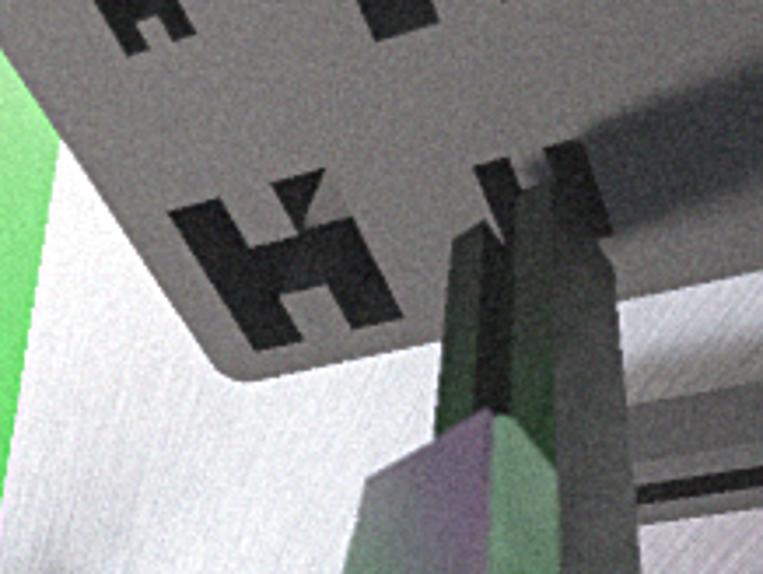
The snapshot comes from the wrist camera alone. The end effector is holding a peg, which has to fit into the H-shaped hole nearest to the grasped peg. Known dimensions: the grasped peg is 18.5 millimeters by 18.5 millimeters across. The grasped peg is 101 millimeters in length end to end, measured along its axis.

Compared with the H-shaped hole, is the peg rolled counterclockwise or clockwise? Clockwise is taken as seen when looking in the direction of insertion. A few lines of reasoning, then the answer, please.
Across its tip, its midline runs from (486, 282) to (583, 223)
Matched to the H-shaped hole, that would run from (479, 271) to (589, 235)
So it's rolled about 14° counterclockwise
Answer: counterclockwise
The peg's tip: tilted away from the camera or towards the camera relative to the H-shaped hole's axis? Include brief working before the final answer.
If it were straight, the peg would be seen about 35° from end-on
It's seen about 28° from end-on
Its tail end leans 35 - 28 = 7° towards the camera, so its tip points away from the camera
Answer: away
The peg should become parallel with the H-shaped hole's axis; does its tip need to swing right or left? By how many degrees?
right, 6°
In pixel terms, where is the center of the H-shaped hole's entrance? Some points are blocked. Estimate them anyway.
(544, 201)
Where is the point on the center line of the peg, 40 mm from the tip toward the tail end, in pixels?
(533, 399)
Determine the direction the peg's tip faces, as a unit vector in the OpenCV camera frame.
[0.01, -0.68, 0.73]
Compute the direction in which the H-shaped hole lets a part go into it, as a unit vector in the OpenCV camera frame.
[0.13, -0.75, 0.65]
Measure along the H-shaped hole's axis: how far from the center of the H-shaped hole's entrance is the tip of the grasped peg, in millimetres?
14.7 mm
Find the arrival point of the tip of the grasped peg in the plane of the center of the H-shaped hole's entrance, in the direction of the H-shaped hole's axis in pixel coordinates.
(544, 201)
